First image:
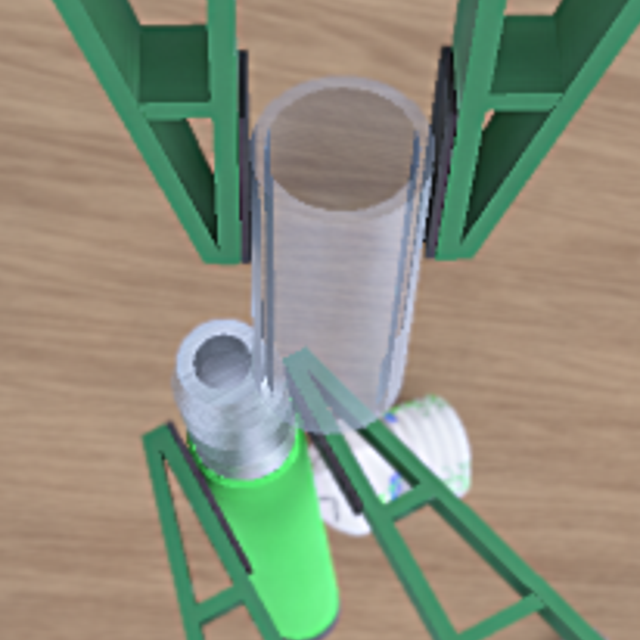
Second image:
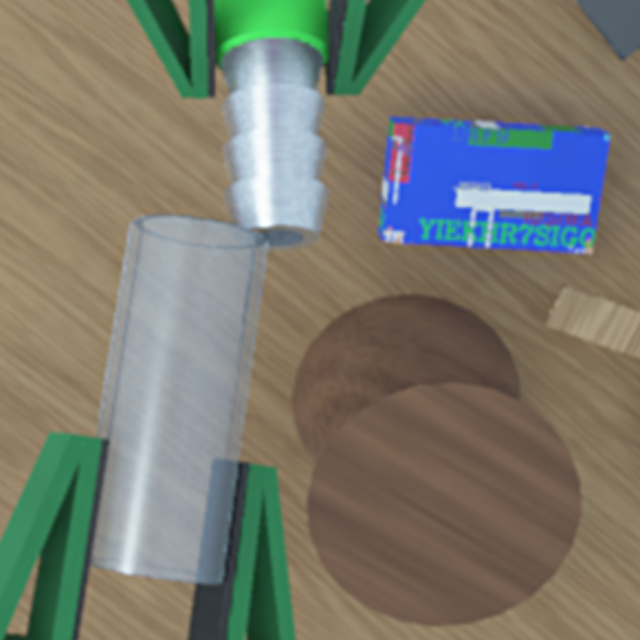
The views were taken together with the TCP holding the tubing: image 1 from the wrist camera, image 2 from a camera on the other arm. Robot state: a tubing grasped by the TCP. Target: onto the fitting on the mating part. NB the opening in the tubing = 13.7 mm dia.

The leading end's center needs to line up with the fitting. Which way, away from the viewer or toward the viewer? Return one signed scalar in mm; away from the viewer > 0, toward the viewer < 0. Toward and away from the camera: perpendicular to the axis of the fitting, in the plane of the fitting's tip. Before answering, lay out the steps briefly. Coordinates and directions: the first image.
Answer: The first image: leading end at (327, 369), fitting at (222, 361)
The second image: leading end at (199, 232), fitting at (276, 238)
Let g be the gap along the axis, d the offset away from the first image's camera, and s the offset to the right in the first image
s ≈ 11.2 mm
In the first image it looks -4.3 mm out along the axis: 0.37 g + 0.92 d - 0.08 s = -4.3
In the second image it looks -1.0 mm out along the axis: 0.95 g + 0.3 d - 0.1 s = -1.0
Solving: g = 1.5 mm, d = -4.3 mm
Answer: 4.3
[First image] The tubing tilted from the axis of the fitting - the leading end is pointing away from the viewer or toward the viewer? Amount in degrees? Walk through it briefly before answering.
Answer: Leading end at (327, 369)
30 mm back along its center line: (338, 208)
If it were straight, that would be at (311, 255)
The difference has a component of 42.0 px away from the viewer
At about 9.75 px/mm, that's 42.0 / 9.75 = 4.3 mm
Its back end leans asin(4.3 / 30) = 8° that way, so its leading end points toward the viewer
Answer: toward, 8°
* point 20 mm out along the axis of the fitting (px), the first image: (200, 291)
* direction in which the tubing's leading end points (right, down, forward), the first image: [0.07, 0.46, 0.89]
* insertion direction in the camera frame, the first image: [0.16, 0.30, 0.94]
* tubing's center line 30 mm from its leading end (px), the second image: (160, 489)
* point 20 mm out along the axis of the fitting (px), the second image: (281, 398)
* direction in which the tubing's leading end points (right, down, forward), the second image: [0.15, -0.97, 0.20]
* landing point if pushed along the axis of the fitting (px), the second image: (199, 219)
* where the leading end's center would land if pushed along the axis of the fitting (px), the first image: (328, 374)
